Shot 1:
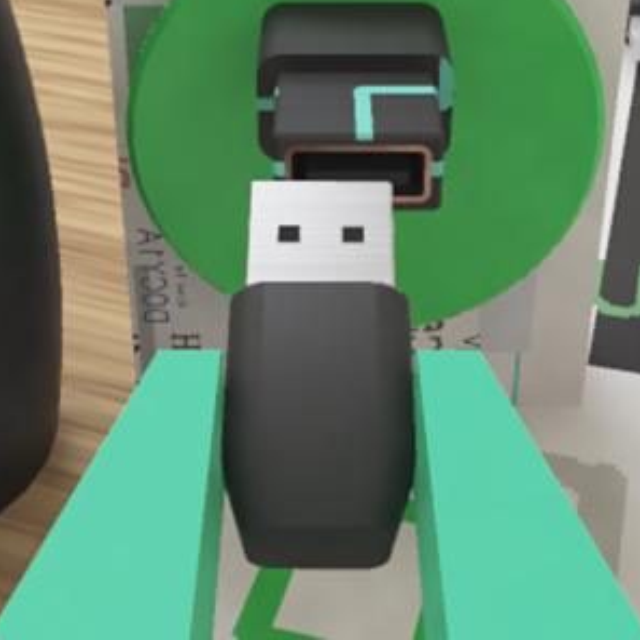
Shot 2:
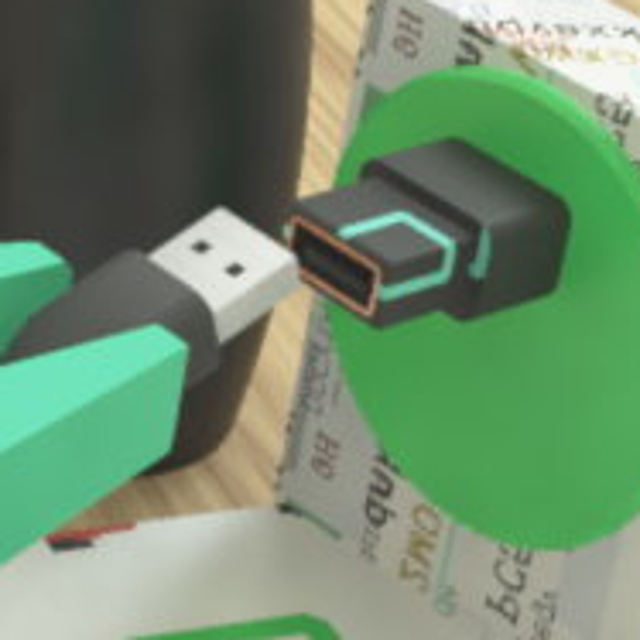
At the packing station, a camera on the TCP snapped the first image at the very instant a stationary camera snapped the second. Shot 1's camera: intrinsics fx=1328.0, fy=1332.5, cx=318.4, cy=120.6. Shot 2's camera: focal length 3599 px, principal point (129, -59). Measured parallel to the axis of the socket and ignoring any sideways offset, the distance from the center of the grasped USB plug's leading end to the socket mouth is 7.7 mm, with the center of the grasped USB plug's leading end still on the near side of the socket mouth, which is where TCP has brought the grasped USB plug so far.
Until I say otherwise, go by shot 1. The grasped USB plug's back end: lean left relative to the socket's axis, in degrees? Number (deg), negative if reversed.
1.2

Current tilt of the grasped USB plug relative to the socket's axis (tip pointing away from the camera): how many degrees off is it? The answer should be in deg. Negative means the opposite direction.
-21.2

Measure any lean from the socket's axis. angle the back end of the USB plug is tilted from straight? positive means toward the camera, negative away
-21.2°

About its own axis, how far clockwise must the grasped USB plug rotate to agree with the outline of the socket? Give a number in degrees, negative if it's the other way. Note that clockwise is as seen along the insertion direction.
0.0

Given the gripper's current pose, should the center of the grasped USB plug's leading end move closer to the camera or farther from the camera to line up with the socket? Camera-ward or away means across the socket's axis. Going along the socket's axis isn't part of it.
farther
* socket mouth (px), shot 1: (358, 174)
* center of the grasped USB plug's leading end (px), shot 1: (321, 195)
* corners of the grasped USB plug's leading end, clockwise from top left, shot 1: (251, 179), (391, 180), (389, 211), (253, 210)
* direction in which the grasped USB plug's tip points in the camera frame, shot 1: [0.01, -0.76, 0.65]
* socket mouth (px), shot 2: (332, 265)
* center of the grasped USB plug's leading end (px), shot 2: (261, 246)
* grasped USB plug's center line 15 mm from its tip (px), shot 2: (153, 321)
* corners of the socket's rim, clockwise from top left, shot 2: (295, 219), (377, 271), (368, 312), (288, 260)
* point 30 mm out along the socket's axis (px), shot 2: (120, 328)
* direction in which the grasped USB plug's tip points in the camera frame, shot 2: [0.75, -0.47, 0.46]
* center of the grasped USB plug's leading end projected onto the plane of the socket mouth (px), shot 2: (313, 231)
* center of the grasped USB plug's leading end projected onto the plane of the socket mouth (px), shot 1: (321, 151)
